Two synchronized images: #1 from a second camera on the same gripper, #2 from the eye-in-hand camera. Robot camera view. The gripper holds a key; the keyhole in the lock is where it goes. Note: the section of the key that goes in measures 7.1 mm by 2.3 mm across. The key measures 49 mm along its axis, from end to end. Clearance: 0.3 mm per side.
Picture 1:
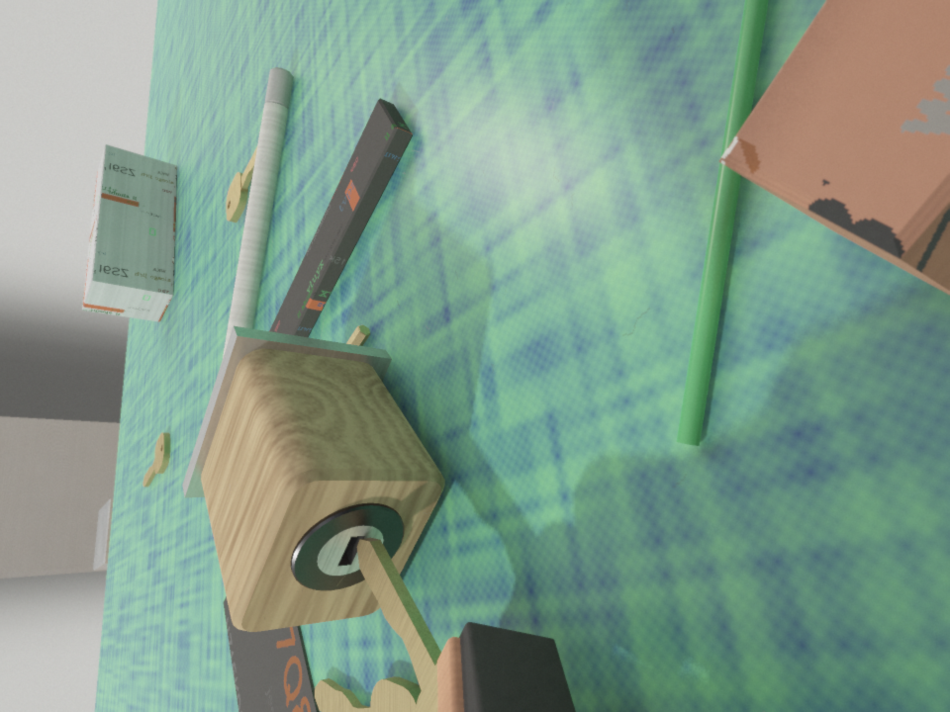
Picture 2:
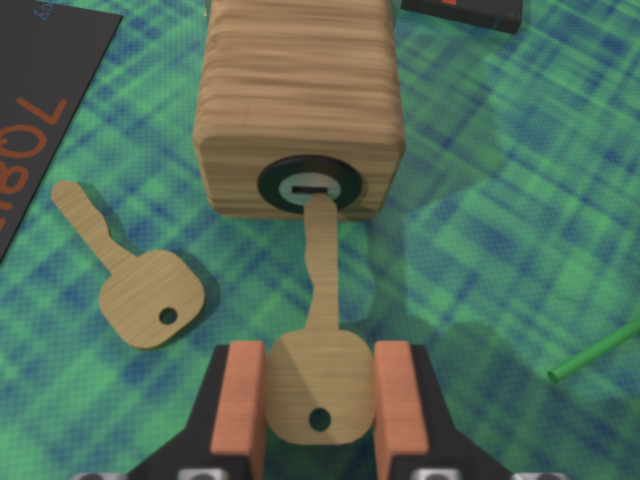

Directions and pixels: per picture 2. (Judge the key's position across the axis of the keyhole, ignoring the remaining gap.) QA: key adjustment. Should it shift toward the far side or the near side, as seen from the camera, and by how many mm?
Near side, 1.9 mm
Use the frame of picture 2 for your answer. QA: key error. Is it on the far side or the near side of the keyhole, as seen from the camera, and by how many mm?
Far side, 1.9 mm
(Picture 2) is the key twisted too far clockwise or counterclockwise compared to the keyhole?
counterclockwise
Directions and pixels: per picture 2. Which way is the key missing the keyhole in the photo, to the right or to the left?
It's missing it to the right.
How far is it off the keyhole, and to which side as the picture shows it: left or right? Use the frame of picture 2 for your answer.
2.2 mm to the right
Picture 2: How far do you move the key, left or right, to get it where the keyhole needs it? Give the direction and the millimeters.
2.2 mm left
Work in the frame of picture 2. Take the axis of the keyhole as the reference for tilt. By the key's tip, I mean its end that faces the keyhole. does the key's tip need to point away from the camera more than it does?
yes
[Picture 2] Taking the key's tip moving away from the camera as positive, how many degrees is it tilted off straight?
-3°
